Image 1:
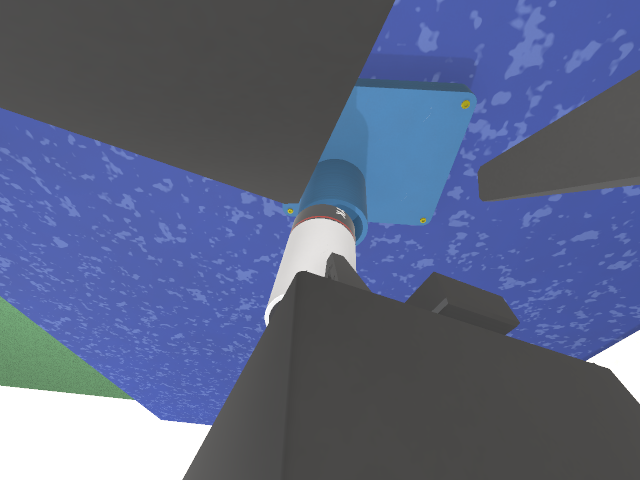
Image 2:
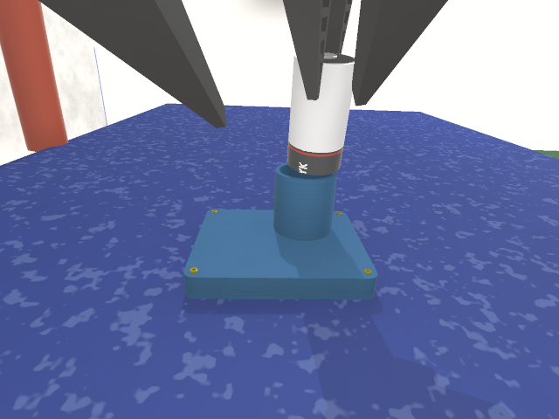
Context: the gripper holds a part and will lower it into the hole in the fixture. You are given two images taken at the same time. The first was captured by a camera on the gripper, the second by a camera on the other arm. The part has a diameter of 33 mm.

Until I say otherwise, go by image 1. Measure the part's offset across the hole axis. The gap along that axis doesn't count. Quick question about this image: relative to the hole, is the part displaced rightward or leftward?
It's displaced leftward.
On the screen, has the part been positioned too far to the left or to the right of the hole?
It has been positioned too far to the left.
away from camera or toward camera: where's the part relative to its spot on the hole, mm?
toward camera, 1.6 mm
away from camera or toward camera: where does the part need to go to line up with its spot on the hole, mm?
away from camera, 1.6 mm
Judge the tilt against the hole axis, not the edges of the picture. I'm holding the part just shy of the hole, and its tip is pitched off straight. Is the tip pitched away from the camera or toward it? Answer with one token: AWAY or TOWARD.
AWAY
